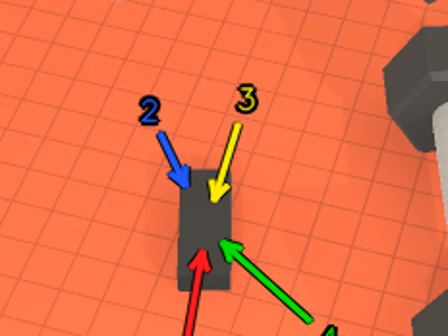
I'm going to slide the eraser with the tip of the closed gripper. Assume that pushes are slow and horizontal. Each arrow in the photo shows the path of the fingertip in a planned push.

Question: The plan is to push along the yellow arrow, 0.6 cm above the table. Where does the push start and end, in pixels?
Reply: From (237, 125) to (214, 198)

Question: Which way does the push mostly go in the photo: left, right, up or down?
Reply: down

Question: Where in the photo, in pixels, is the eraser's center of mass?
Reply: (205, 228)

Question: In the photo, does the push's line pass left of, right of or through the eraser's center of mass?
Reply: Through it

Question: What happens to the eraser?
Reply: It slides along with almost no turn.
